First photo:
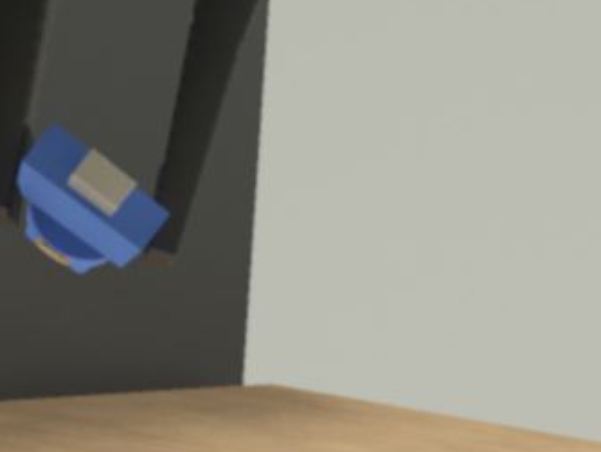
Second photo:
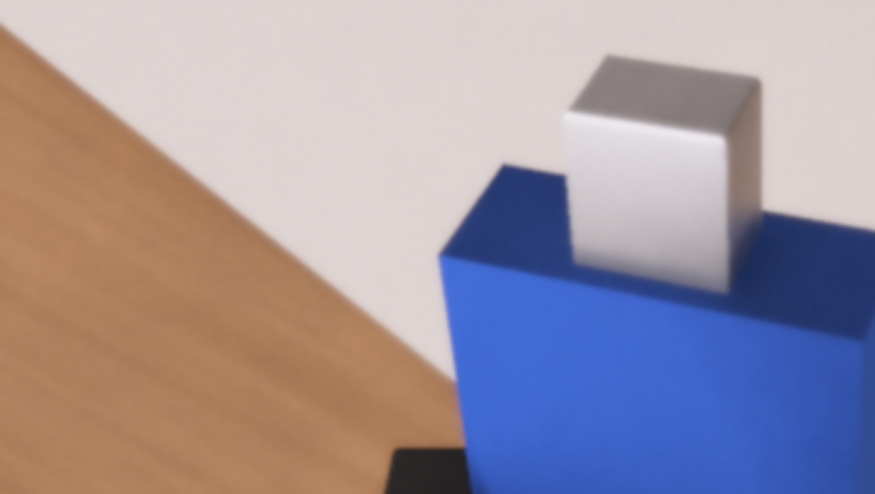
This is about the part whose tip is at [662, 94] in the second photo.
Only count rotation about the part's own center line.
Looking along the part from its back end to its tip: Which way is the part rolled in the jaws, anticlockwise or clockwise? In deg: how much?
Anticlockwise, 24 deg
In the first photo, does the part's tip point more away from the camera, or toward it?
Toward
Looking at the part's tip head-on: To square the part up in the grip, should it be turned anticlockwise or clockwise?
Anticlockwise
